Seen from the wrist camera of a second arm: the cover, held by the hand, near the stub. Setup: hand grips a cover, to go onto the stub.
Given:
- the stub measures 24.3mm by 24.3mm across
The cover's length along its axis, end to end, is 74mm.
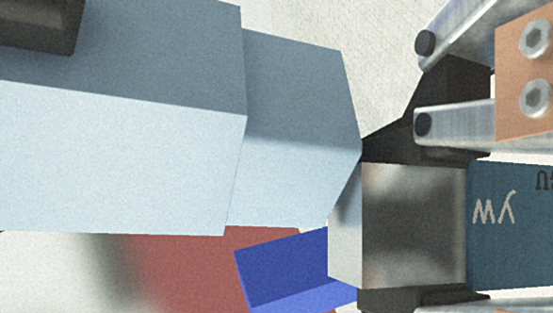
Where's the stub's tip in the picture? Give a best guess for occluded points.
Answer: [342, 225]
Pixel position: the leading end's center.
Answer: [330, 142]
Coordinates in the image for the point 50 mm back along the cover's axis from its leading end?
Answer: [53, 107]
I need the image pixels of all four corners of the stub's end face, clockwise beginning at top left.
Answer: [328, 175], [361, 162], [361, 289], [328, 275]
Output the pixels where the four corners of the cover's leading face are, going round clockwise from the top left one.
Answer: [340, 46], [364, 150], [321, 231], [307, 137]
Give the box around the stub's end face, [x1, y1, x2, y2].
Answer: [328, 162, 361, 289]
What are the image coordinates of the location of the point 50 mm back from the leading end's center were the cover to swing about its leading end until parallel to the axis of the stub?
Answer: [56, 120]
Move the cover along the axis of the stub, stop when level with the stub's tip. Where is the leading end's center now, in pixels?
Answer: [336, 143]
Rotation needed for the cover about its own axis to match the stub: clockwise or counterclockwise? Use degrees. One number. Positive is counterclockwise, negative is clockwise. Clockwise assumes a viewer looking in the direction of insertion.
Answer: -32
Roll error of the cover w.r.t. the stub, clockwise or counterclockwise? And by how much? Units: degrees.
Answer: counterclockwise, 32°
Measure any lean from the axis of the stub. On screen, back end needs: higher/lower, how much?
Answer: Lower, 2°
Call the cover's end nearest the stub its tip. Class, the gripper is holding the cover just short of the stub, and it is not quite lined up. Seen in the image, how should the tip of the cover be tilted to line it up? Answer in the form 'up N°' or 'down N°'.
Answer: up 2°
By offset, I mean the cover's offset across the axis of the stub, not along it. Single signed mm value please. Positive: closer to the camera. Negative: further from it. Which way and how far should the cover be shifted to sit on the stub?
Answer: 7
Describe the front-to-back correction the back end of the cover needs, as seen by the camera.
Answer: Leaning away from the camera
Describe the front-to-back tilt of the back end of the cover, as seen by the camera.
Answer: Leaning toward the camera
